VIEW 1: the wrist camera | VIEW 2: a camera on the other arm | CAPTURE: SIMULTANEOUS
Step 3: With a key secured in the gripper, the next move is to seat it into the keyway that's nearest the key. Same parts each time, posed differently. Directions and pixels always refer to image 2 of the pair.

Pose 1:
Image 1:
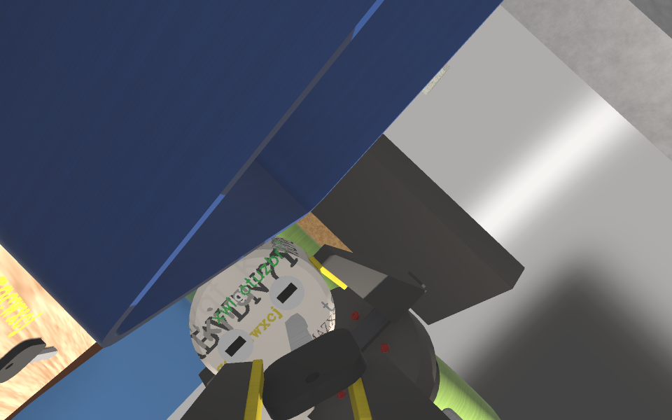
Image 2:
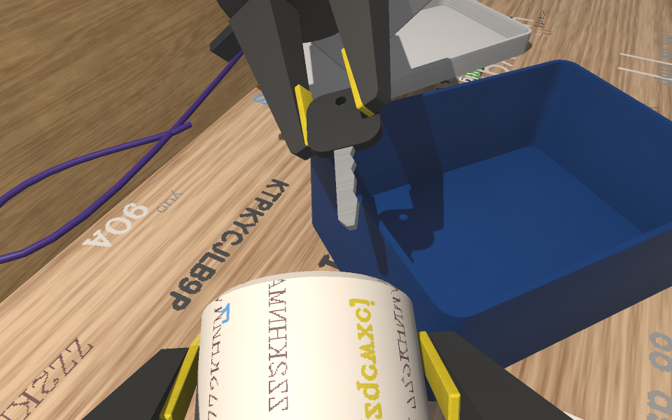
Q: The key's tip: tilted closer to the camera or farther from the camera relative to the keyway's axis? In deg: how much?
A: closer, 1°
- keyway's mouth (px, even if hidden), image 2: (359, 308)
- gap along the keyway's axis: 24 mm

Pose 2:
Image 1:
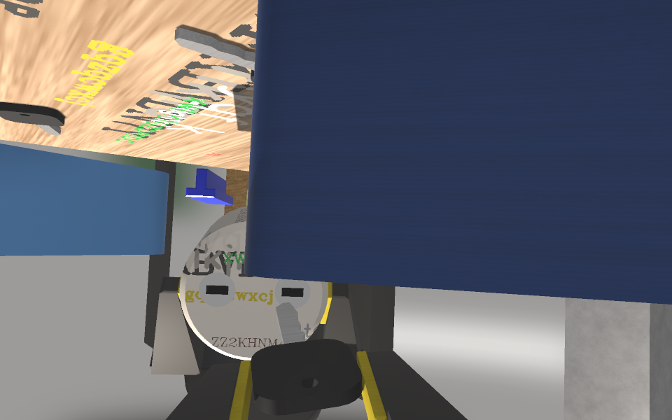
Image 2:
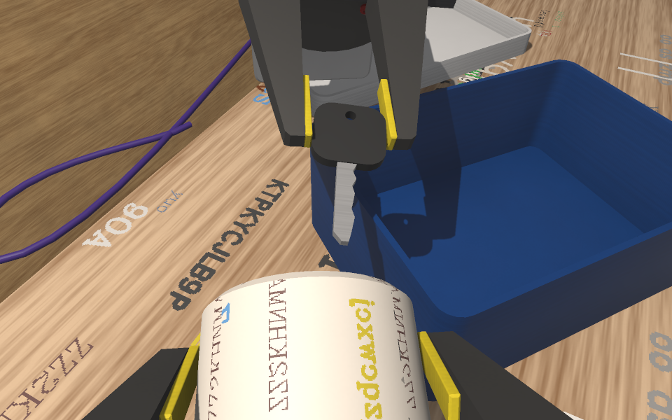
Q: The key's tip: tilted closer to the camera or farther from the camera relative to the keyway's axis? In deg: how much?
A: closer, 1°
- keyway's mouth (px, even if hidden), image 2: (359, 308)
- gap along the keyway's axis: 22 mm
